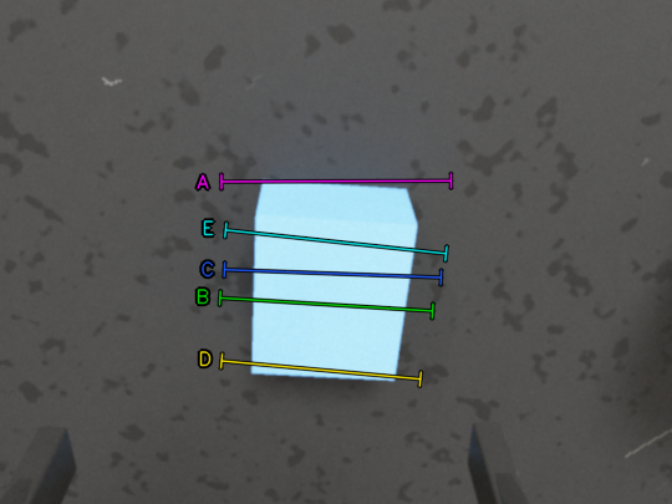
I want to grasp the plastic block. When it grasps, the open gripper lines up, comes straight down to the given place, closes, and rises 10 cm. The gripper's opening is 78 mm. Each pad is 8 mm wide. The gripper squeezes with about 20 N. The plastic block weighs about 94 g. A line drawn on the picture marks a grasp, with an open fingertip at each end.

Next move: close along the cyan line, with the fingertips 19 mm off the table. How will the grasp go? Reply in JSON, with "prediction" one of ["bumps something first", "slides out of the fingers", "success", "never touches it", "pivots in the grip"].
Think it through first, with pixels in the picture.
Open fingertips: (225, 230) and (446, 253)
Way in: clear.
The fingers overlap it by 13 mm from their tips.
Width at the pads: 52 mm
Once gripped, the pads press on it head-on.
Weight: about 94 g
Center of mass: (329, 280), 18 mm horizontally from the middle of where it's gripped
The pads can hold that.
Answer: {"prediction": "success"}
